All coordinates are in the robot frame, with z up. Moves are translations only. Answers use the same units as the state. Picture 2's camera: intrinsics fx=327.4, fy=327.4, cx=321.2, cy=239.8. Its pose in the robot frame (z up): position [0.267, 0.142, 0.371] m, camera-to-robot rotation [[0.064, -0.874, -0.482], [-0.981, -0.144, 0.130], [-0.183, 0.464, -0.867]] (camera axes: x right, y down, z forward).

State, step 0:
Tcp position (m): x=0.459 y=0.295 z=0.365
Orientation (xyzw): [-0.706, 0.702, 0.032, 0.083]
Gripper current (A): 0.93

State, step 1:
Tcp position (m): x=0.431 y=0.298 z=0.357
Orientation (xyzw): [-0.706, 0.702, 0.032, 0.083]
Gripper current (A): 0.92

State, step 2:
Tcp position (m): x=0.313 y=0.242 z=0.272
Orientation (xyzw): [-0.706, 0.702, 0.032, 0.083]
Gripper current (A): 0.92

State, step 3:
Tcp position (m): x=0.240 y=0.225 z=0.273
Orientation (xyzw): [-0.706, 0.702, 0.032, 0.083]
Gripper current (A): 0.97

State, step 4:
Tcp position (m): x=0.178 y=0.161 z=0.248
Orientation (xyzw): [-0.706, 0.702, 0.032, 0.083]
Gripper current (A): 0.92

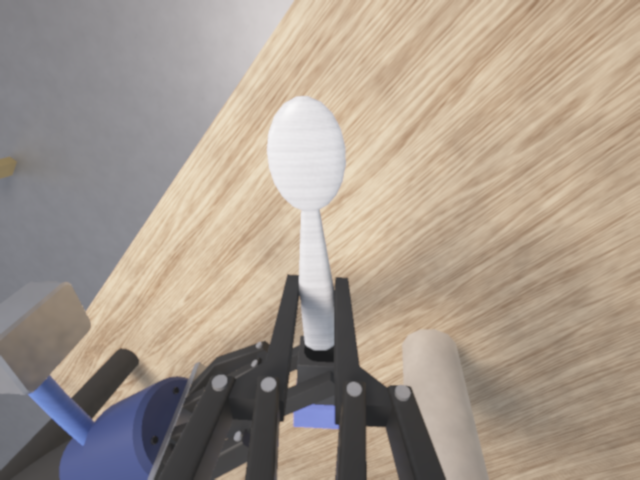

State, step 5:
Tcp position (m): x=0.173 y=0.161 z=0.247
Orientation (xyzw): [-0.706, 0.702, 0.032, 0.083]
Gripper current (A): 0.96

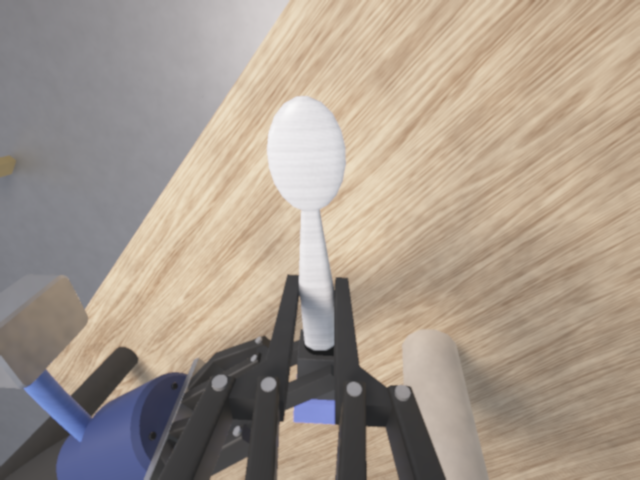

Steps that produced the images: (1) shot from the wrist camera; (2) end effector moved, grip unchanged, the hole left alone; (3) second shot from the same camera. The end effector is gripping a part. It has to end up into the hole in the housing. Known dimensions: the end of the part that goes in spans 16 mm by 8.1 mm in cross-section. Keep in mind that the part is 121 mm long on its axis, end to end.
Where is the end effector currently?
x=0.173 y=0.161 z=0.247
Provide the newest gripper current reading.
0.96 A
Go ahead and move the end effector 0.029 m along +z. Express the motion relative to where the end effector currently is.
x=0.000 y=0.000 z=0.029
